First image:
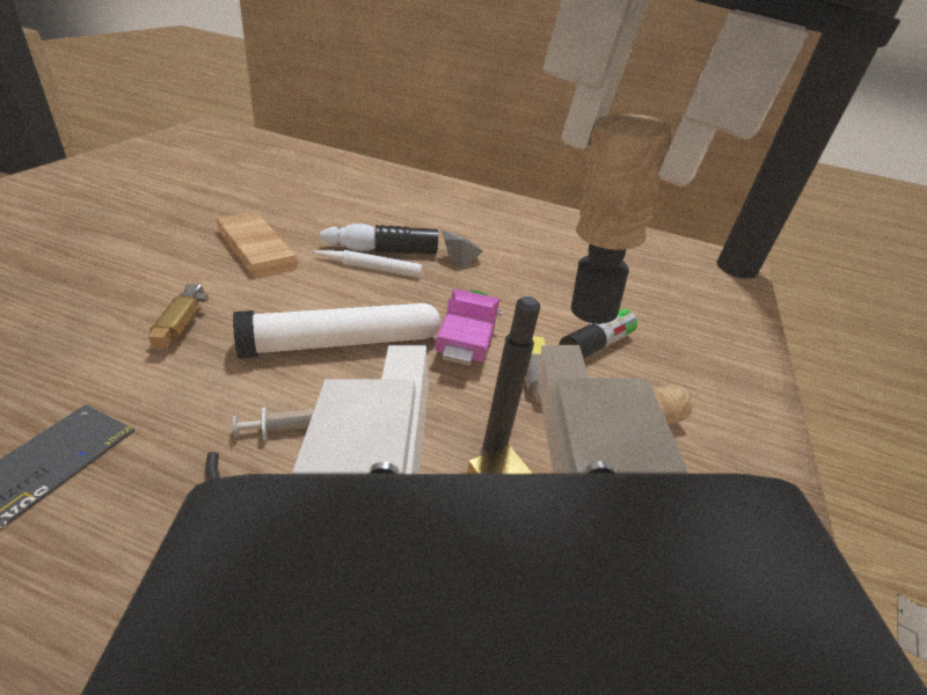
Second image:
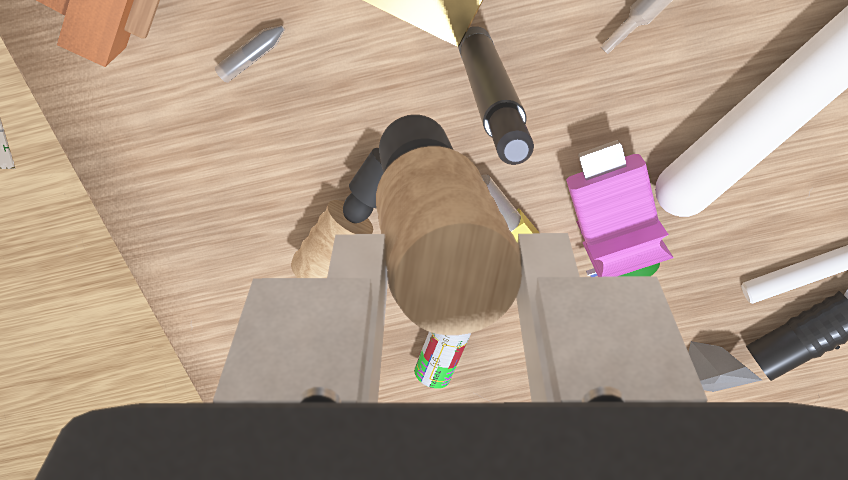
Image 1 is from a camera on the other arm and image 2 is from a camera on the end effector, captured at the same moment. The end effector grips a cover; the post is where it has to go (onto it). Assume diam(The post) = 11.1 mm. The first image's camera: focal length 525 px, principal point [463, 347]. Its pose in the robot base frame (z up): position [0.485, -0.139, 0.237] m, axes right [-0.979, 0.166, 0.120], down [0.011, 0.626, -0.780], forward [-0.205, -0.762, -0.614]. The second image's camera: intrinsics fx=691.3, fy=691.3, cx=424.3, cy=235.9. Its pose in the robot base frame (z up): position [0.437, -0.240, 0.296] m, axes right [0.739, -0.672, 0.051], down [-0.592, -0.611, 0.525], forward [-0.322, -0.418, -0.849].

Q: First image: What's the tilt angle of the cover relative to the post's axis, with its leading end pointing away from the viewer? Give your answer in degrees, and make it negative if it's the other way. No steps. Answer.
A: +4

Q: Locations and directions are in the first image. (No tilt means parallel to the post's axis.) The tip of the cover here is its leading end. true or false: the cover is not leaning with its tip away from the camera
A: false

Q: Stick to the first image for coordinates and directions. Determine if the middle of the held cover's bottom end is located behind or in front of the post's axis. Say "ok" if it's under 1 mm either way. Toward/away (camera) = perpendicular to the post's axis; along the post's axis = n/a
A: in front

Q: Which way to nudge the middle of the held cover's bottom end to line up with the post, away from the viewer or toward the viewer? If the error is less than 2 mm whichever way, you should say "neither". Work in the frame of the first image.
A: away

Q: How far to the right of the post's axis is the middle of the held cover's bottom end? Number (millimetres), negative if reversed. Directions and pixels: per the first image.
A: +27.5

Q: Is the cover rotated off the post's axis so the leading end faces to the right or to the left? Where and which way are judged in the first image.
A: right
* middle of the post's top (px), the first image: [529, 300]
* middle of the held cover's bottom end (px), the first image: [594, 310]
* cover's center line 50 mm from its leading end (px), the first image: [618, 193]
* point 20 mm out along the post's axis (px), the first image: [538, 261]
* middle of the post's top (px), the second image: [516, 150]
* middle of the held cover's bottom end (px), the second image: [413, 148]
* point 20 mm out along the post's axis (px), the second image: [528, 181]
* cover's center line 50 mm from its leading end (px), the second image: [440, 227]
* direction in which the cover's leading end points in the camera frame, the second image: [-0.12, -0.44, 0.89]
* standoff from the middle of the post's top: 13.0 mm
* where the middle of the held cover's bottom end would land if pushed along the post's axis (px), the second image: [412, 129]
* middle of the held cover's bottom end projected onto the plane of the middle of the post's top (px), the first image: [585, 335]
